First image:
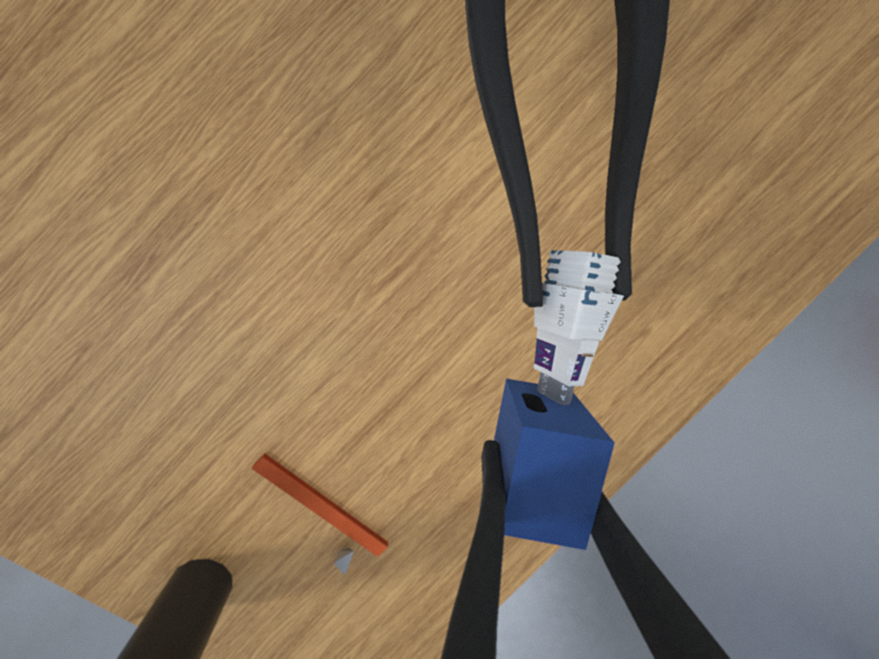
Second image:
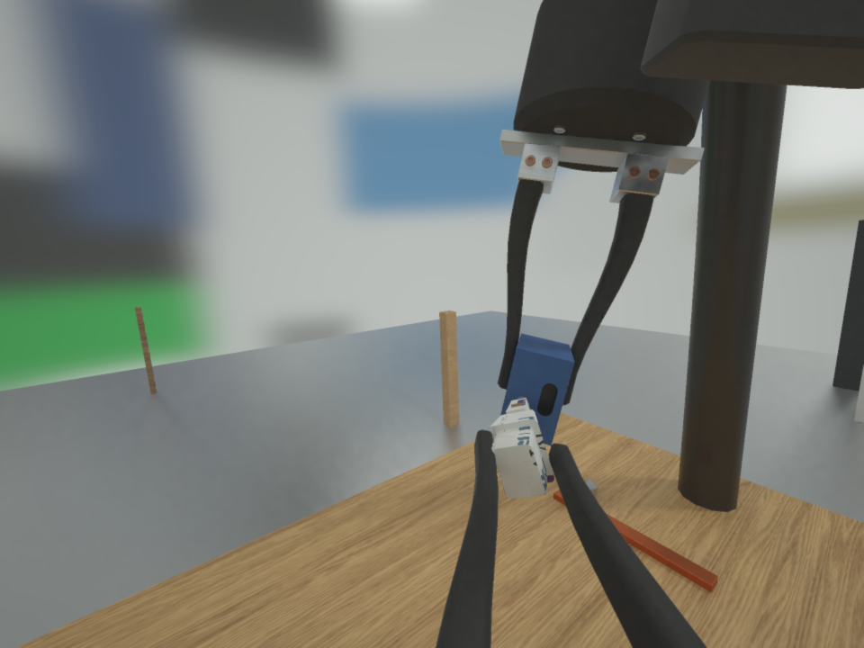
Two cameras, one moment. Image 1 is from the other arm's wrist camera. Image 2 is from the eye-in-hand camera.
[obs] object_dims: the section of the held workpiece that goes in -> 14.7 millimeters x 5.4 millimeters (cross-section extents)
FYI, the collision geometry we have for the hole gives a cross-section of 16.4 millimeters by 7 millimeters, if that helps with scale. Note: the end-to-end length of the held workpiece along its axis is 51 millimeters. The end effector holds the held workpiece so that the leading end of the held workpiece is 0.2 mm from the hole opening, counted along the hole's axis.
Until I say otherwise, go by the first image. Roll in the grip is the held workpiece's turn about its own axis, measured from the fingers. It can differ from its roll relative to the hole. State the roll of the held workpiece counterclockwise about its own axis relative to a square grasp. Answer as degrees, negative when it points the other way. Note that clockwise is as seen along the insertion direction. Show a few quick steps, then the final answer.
Across its leading end, its midline runs from (540, 389) to (566, 405)
Square in the fingers, that would run from (548, 390) to (558, 404)
So it's rolled about 28° counterclockwise
So: 28
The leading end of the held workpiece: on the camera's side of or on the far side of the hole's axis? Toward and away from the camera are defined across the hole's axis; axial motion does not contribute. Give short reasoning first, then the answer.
The first image: leading end at (552, 397), hole at (533, 402)
The second image: leading end at (525, 410), hole at (547, 399)
Let g be the gap along the axis, d the offset away from the first image's camera, and s the offset to the right in the first image
s ≈ 5.8 mm
In the first image it looks 3.5 mm out along the axis: 0.94 g + 0.33 d - 0.01 s = 3.5
In the second image it looks 5.4 mm out along the axis: 0.36 g + 0.8 d - 0.47 s = 5.4
Solving: g = 0.3 mm, d = 10.0 mm
So: far side
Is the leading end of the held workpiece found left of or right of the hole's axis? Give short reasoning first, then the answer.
Leading end at (552, 397), hole at (533, 402)
Gap along the axis ≈ 0.2 mm
Pushed straight in, it lands at (552, 397)
Its miss has a component of 17.5 px right
Scale that way ≈ 3.01 px/mm
Offset = 17.5 / 3.01 = 5.8 mm
So: right
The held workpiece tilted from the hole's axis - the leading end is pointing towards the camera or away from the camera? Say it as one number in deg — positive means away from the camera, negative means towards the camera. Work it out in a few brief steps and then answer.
If it were straight, the held workpiece would be seen about 72° from end-on
It's seen about 72° from end-on
Its rear end leans 72 - 72 = 0°
So: 0
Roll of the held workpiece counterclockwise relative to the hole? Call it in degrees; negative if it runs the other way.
29
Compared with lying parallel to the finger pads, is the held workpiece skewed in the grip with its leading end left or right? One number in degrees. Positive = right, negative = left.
-13
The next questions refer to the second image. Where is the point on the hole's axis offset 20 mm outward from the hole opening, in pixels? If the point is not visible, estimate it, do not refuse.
(547, 417)
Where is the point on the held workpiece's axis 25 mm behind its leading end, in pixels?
(522, 435)
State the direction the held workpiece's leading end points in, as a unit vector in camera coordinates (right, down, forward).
[0.28, -0.17, 0.95]
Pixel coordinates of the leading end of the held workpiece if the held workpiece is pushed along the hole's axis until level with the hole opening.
(525, 410)
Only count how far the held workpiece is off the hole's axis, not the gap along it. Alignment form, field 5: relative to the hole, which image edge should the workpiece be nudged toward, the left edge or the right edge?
Right edge
